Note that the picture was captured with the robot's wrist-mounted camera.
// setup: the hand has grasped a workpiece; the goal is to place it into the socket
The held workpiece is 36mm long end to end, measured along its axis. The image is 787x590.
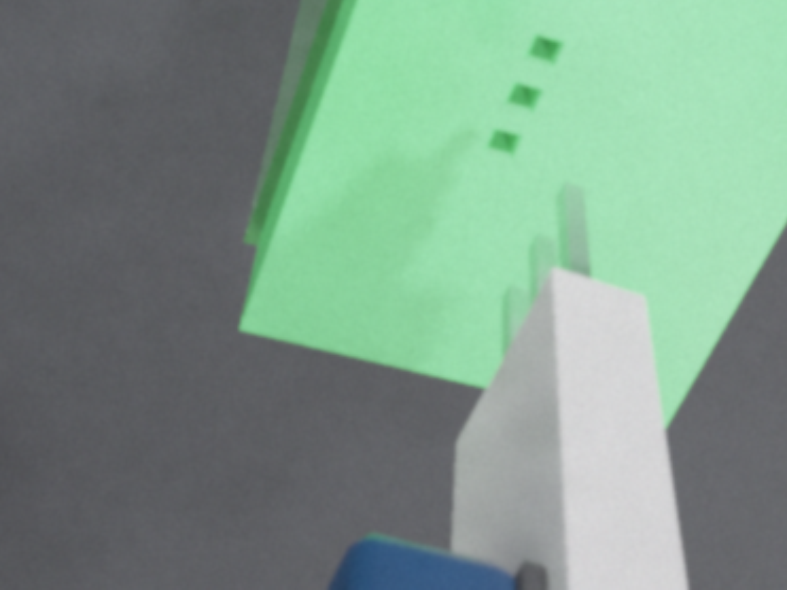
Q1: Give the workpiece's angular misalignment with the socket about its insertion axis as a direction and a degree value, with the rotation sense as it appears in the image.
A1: clockwise 2 deg
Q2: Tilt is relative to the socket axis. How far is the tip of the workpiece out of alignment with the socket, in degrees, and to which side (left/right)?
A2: 2 degrees, right
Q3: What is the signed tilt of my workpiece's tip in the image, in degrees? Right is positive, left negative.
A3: 2°
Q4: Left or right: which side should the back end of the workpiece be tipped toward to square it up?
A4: Right
